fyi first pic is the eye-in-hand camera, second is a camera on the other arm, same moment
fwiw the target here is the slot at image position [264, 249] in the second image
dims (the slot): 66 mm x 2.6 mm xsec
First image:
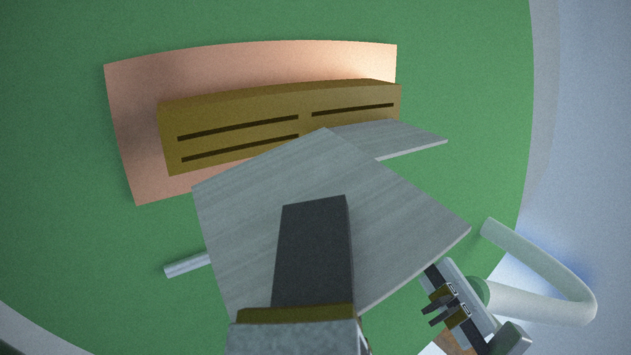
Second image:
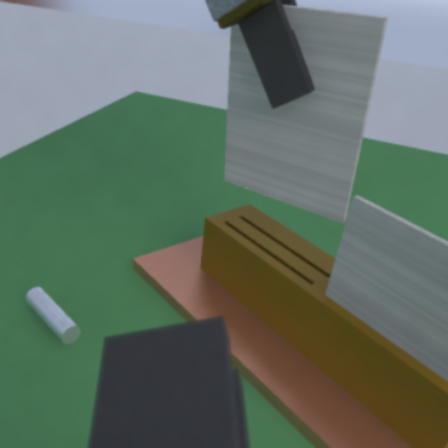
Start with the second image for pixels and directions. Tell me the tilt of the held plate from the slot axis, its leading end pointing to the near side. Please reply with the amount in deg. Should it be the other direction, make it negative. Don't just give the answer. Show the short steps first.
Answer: Leading end at [280, 199]
50 mm back along its center line: [293, 91]
If it were straight, that would be at [301, 91]
The difference has a component of 0.9 px to the near side
At about 0.69 px/mm, that's 0.9 / 0.69 = 1.3 mm
Its tail end leans asin(1.3 / 50) = 1° that way, so its leading end points to the far side
Answer: -1
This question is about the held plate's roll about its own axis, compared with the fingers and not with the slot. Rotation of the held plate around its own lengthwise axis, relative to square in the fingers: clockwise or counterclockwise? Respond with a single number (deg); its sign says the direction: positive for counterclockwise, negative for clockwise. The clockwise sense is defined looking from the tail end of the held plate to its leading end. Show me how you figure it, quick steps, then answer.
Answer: Across its leading end, its midline runs from [226, 180] to [342, 222]
Square in the fingers, that would run from [222, 182] to [346, 219]
So it's rolled about 6° clockwise
Answer: -6
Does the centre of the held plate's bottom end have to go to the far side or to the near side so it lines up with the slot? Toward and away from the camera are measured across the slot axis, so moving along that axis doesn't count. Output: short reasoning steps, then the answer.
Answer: The second image: leading end at [280, 199], slot at [264, 249]
The first image: leading end at [260, 156], slot at [243, 146]
Let g be the gap along the axis, d the offset away from the second image's camera, and s the offset to the right in the second image
s ≈ 2.9 mm
In the second image it looks 24.4 mm out along the axis: 0.85 g + 0.52 d = 24.4
In the first image it looks 8.4 mm out along the axis: 0.41 g - 0.9 d - 0.12 s = 8.4
Solving: g = 27.1 mm, d = 2.6 mm
Answer: near side
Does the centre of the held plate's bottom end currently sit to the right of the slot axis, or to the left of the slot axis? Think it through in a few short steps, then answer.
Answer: Leading end at [280, 199], slot at [264, 249]
Gap along the axis ≈ 27.0 mm
Pushed straight in, it lands at [271, 247]
Its miss has a component of 5.9 px right
Scale that way ≈ 2.01 px/mm
Offset = 5.9 / 2.01 = 2.9 mm
Answer: right
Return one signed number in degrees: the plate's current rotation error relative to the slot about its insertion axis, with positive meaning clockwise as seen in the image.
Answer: -14
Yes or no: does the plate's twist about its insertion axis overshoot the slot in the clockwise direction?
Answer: No
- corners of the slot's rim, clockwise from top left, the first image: [181, 158], [298, 133], [298, 137], [182, 162]
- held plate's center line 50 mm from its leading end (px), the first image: [315, 223]
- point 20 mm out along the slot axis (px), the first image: [255, 159]
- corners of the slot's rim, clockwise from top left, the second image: [222, 221], [226, 220], [314, 282], [310, 283]
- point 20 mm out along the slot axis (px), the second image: [271, 214]
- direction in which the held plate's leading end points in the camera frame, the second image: [0.03, 0.79, 0.61]
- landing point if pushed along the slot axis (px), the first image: [242, 139]
